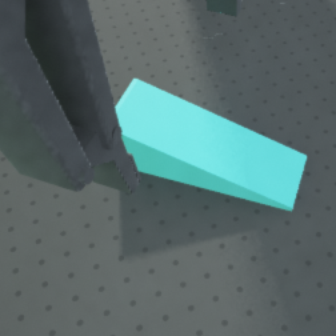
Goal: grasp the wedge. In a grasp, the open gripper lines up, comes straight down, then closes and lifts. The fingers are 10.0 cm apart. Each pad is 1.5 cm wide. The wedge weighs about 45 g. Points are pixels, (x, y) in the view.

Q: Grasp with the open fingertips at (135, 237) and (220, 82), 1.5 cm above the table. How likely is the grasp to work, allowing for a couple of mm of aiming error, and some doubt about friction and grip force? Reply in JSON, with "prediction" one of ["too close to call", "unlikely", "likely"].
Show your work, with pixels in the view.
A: Way in: clear.
The fingers overlap it by 0.7 cm from their tips.
Width at the pads: 3.2 cm
Once gripped, the pads press on it head-on.
Weight: about 45 g
Center of mass: (189, 144), 0.0 cm horizontally from the middle of where it's gripped
The pads can hold that.
Answer: {"prediction": "likely"}
